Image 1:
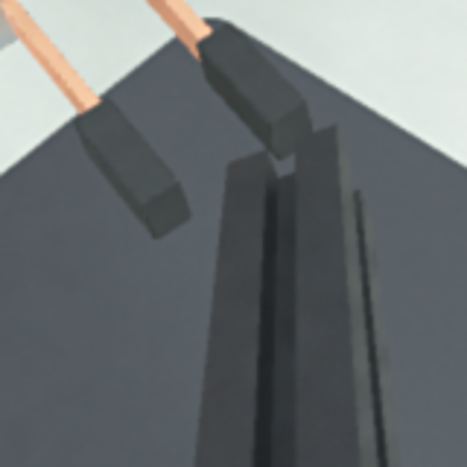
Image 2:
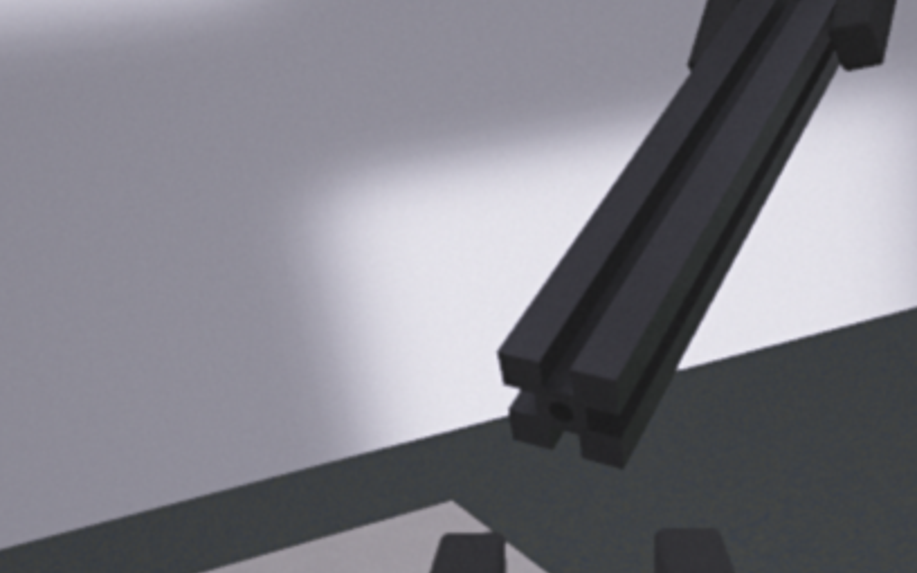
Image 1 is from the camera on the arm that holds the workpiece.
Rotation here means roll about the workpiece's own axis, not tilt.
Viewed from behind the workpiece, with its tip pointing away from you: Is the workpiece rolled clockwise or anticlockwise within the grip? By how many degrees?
19° anticlockwise
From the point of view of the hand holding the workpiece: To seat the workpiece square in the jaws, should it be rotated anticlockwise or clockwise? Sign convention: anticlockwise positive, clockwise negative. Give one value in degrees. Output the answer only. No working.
-19
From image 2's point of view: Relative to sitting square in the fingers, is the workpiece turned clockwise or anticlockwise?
Clockwise
